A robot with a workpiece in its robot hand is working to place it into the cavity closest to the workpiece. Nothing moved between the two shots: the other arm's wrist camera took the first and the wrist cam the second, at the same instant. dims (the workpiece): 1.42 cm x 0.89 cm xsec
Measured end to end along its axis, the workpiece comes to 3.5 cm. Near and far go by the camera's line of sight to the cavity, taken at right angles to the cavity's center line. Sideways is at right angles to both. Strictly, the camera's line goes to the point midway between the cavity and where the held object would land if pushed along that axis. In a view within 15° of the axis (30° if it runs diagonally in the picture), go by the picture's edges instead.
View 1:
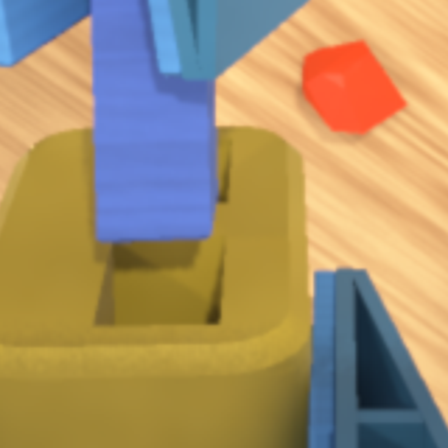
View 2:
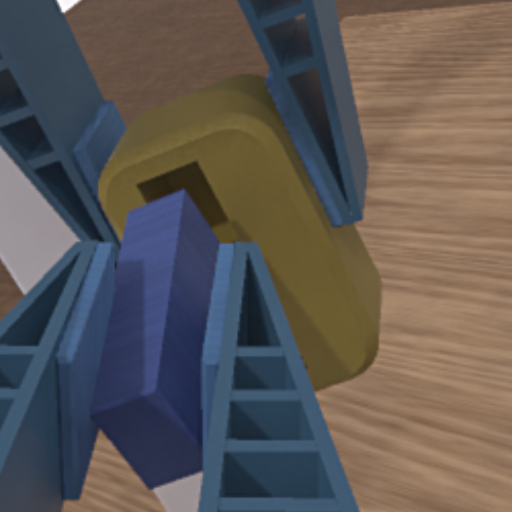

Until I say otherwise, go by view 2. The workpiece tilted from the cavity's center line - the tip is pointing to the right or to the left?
Left
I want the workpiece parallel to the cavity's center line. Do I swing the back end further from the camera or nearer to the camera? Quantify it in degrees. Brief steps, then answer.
If it were straight, the workpiece would be seen about 33° from end-on
It's seen about 41° from end-on
Its back end leans 41 - 33 = 8° further from the camera, so its tip points nearer to the camera
=> Nearer, 8°
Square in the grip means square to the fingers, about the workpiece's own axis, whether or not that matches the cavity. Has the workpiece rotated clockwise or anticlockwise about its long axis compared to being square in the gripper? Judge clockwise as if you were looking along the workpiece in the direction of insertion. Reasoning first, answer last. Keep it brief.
Across its tip, its midline runs from x=153, y=245 to x=209, y=223
Square in the fingers, that would run from x=149, y=234 to x=213, y=235
So it's rolled about 27° anticlockwise
=> Anticlockwise
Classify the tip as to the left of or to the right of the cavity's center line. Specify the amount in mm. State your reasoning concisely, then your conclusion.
Tip at x=181, y=234, cavity at x=190, y=216
Gap along the axis ≈ 5.5 mm
Pushed straight in, it lands at x=189, y=215
Its miss has a component of 1.4 px to the left
Scale that way ≈ 6.89 px/mm
Offset = 1.4 / 6.89 = 0.2 mm
=> Left, 0.2 mm
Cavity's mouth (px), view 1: x=163, y=278
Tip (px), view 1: x=161, y=219
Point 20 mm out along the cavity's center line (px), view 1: x=157, y=52
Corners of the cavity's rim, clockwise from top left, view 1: x=112, y=237, x=225, y=235, x=220, y=324, x=92, y=326
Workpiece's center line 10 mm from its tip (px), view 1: x=157, y=99
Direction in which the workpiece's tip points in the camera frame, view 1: [0.03, 1.00, 0.02]
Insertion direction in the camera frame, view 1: [0.00, 0.97, 0.22]
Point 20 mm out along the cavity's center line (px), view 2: x=159, y=295
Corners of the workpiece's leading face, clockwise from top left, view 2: x=128, y=210, x=184, y=187, x=232, y=259, x=178, y=280
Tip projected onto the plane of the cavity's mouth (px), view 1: x=162, y=280
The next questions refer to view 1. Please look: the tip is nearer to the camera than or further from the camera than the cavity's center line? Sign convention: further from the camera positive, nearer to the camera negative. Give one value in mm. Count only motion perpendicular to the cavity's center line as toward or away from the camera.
-0.3
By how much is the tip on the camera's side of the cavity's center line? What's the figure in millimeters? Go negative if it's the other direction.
0.3
